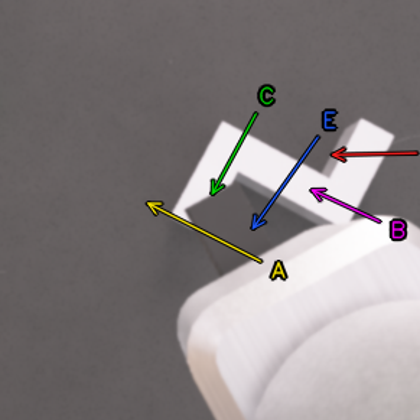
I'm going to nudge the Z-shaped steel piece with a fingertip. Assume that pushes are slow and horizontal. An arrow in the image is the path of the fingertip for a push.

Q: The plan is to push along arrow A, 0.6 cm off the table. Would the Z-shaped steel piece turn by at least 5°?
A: Yes.
